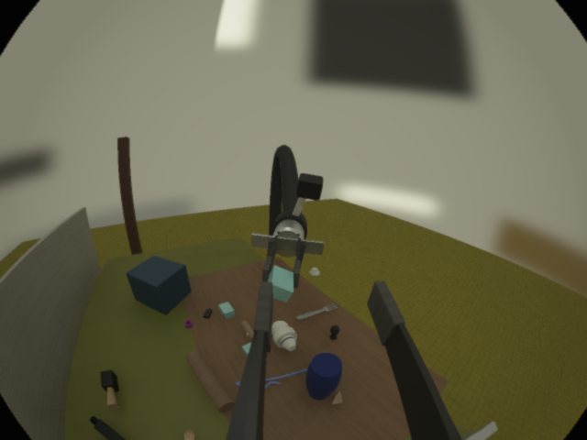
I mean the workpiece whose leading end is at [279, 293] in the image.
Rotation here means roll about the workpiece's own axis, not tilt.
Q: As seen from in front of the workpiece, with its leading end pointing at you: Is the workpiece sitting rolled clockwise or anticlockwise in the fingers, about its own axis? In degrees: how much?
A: 20 degrees clockwise

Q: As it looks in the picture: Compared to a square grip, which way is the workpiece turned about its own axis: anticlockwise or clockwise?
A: Clockwise

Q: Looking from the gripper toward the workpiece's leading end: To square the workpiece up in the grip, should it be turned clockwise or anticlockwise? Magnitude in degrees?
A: 20 degrees clockwise
